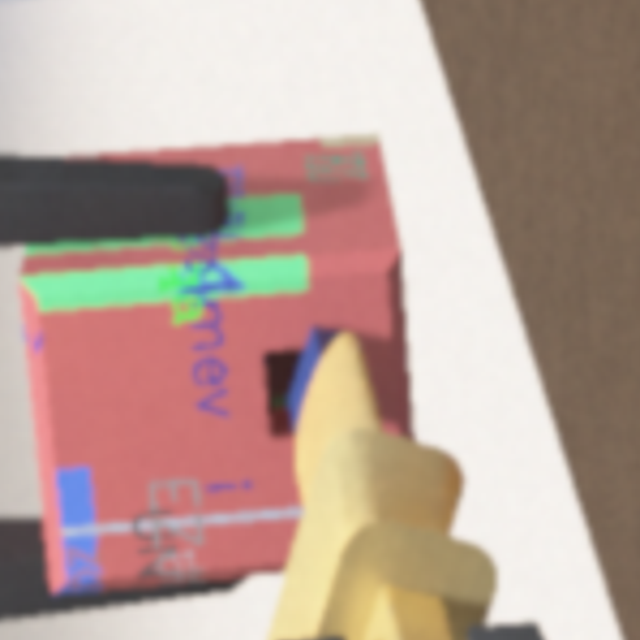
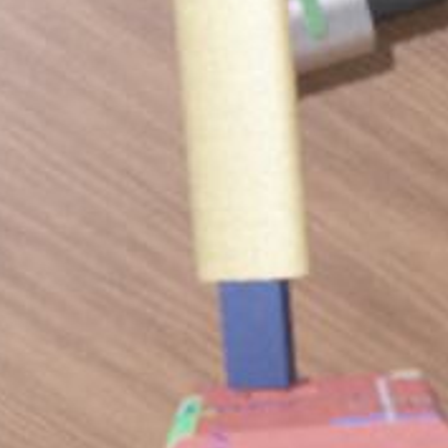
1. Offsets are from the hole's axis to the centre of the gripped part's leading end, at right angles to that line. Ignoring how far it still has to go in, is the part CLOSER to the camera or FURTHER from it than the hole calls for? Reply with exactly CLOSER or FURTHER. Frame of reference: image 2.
FURTHER
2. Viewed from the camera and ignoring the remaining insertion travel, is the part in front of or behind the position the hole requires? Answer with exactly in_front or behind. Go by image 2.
behind
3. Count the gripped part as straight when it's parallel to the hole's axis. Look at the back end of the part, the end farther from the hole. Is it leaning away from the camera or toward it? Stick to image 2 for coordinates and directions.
Away
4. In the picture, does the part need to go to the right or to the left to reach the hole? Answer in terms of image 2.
It needs to go to the right.
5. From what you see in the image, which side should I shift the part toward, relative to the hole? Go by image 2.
The right
